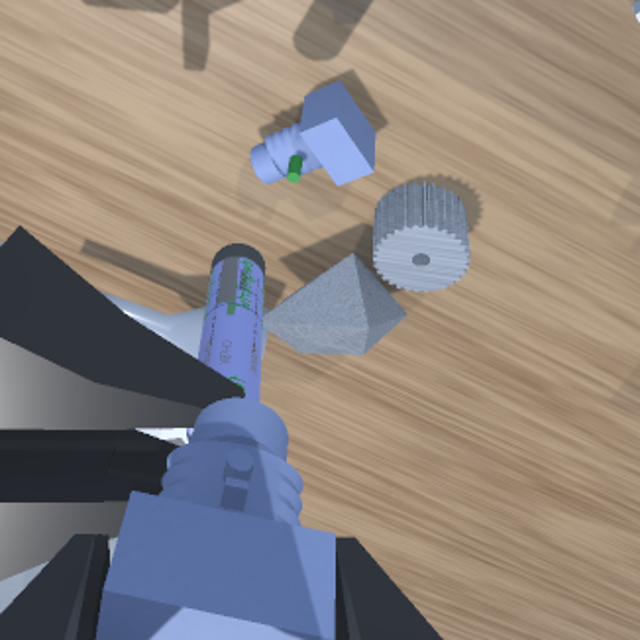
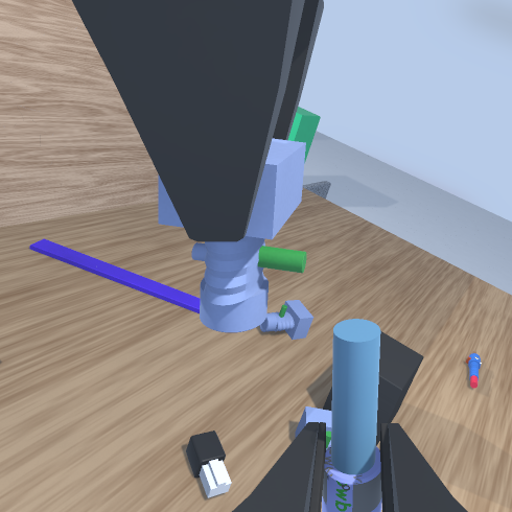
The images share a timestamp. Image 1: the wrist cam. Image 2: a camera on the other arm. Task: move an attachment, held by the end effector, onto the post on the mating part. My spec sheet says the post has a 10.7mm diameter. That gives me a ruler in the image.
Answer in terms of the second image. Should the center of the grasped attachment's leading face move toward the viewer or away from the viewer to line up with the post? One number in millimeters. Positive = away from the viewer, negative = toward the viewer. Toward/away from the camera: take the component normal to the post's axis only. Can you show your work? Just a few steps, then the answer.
The second image: leading end at (233, 315), post at (356, 329)
The first image: leading end at (241, 434), post at (209, 566)
Let g be the gap along the axis, d the offset away from the second image's camera, and s the offset to the right in the second image
s ≈ -27.7 mm
In the second image it looks 2.5 mm out along the axis: 0.88 g + 0.47 d + 0.07 s = 2.5
In the first image it looks 2.9 mm across the axis (right is positive): 0.99 d + 0.13 s = 2.9
Solving: g = 1.5 mm, d = 6.6 mm
So: -6.6

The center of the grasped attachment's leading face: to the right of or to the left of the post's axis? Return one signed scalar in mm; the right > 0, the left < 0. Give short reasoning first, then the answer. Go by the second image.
Leading end at (233, 315), post at (356, 329)
Gap along the axis ≈ 1.4 mm
Pushed straight on, it lands at (234, 321)
Its miss has a component of 123.0 px to the left
Scale that way ≈ 4.45 px/mm
Offset = 123.0 / 4.45 = 27.6 mm
So: -27.6

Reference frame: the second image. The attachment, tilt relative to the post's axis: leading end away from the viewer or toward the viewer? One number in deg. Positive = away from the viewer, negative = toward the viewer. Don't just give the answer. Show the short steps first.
Leading end at (233, 315)
10 mm back along its center line: (235, 275)
If it were straight, that would be at (232, 274)
The difference has a component of 1.2 px toward the viewer
At about 1.77 px/mm, that's 1.2 / 1.77 = 0.7 mm
Its tail end leans asin(0.7 / 10) = 4° that way, so its leading end points away from the viewer
So: 4

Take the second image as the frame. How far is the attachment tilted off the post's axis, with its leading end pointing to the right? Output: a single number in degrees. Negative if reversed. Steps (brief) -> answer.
Leading end at (233, 315)
10 mm back along its center line: (235, 275)
If it were straight, that would be at (232, 274)
The difference has a component of 3.5 px to the right
At about 4.6 px/mm, that's 3.5 / 4.6 = 0.8 mm
Its tail end leans asin(0.8 / 10) = 5° that way, so its leading end points to the left
So: -5
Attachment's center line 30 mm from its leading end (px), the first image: (214, 605)
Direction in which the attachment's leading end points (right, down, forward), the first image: [0.11, -0.40, 0.91]
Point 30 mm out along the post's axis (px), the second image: (360, 200)
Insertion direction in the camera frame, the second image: [-0.03, 0.98, 0.22]
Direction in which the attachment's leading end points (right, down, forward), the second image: [-0.12, 0.95, 0.28]
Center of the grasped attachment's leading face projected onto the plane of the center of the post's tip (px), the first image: (241, 428)
